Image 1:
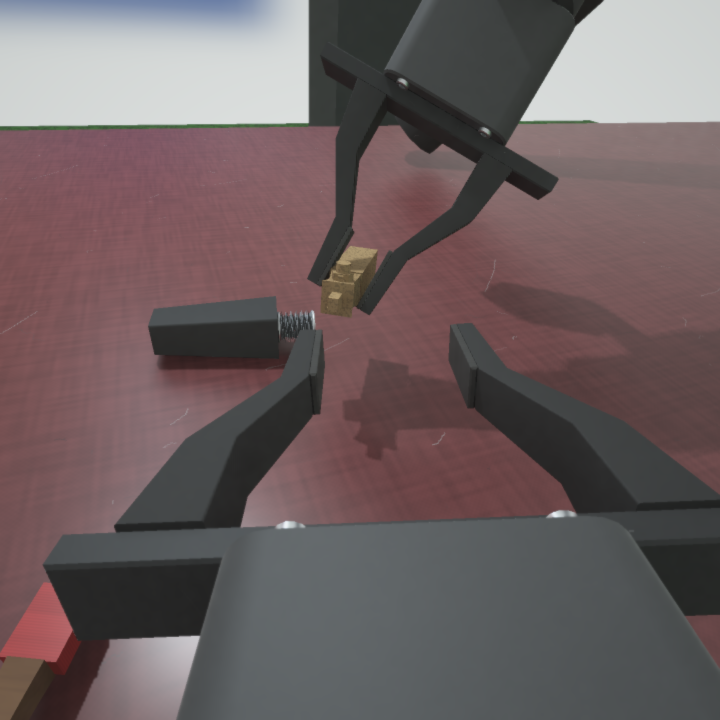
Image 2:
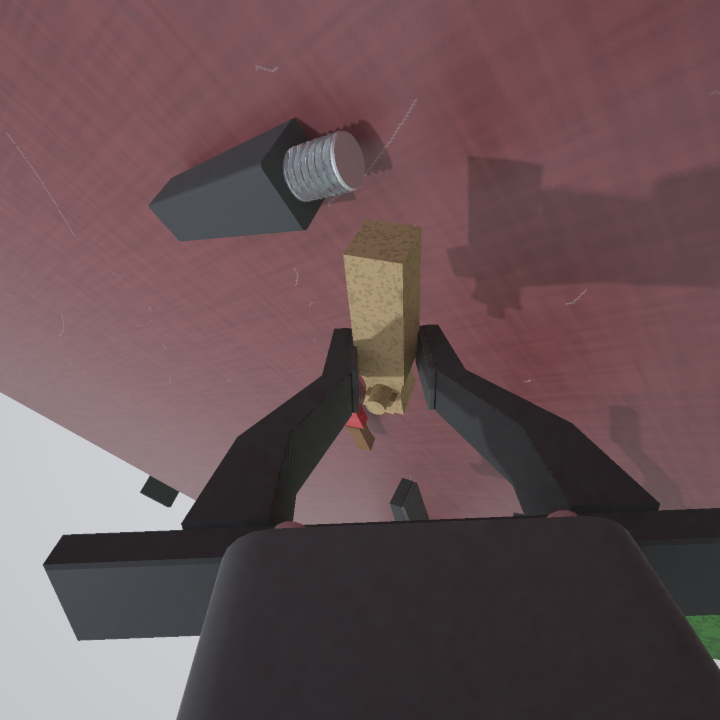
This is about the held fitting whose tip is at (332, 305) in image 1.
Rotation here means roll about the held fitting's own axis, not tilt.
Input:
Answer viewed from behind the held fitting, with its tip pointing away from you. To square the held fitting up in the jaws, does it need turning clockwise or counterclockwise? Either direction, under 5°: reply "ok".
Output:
Counterclockwise
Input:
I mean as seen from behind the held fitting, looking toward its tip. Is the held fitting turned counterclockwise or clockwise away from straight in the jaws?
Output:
Clockwise
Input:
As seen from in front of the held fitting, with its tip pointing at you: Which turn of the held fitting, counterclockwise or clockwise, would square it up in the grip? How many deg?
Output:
22° clockwise
